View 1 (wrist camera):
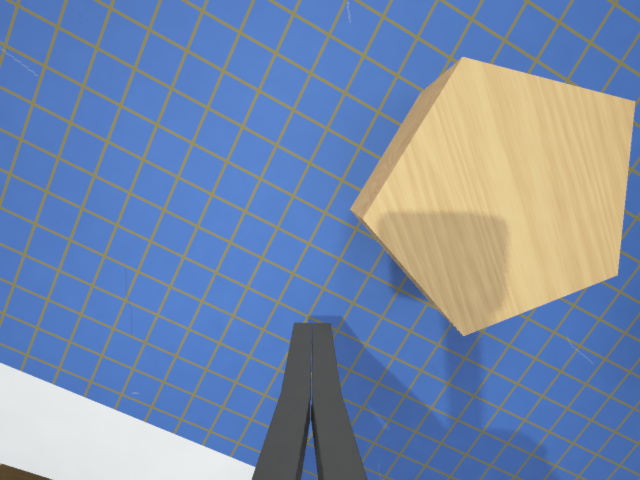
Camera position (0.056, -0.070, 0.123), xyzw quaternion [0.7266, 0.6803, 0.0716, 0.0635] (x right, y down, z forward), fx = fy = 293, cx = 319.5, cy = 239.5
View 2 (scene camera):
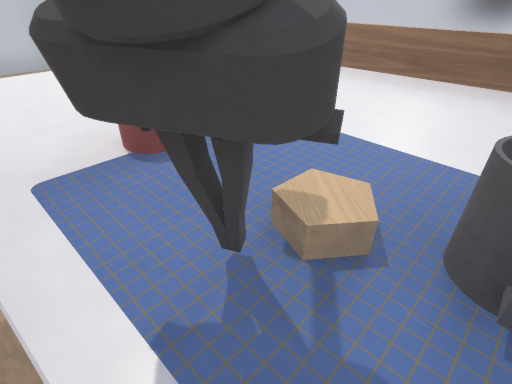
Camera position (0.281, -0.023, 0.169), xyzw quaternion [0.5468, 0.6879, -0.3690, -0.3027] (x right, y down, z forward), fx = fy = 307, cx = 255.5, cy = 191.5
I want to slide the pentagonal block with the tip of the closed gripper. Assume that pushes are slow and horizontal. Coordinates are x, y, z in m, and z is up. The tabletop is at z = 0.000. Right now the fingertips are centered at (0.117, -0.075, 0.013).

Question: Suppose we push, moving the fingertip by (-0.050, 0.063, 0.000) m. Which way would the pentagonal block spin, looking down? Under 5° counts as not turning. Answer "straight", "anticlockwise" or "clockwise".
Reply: straight

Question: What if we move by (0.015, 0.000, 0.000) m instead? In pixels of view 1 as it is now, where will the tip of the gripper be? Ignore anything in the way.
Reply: (314, 370)
